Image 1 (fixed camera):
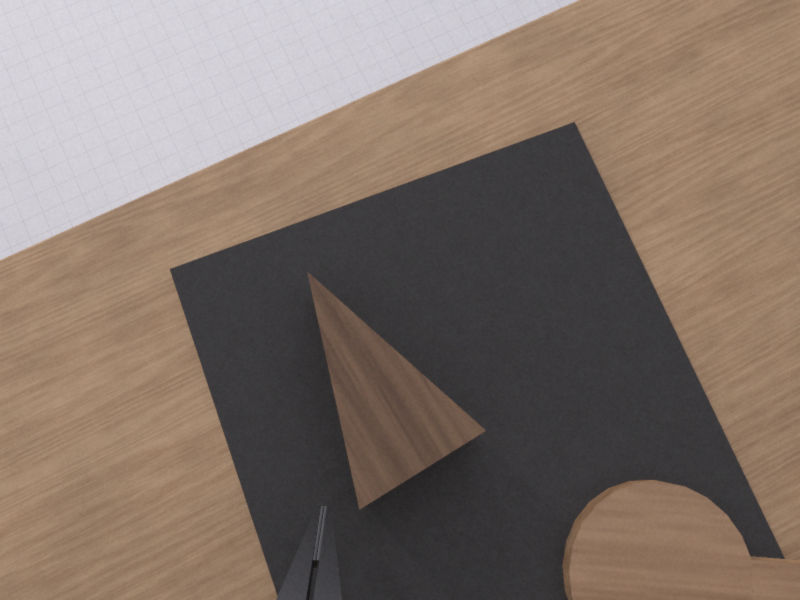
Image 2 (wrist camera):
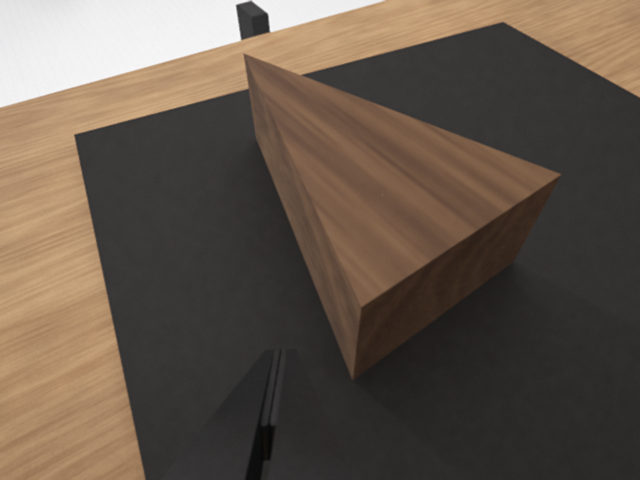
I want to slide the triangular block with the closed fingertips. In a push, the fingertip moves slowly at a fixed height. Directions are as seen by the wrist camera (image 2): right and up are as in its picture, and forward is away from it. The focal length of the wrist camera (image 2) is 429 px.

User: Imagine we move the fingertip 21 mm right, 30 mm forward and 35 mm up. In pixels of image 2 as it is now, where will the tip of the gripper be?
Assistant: [355, 227]

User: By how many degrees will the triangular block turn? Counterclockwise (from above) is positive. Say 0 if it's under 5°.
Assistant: 14
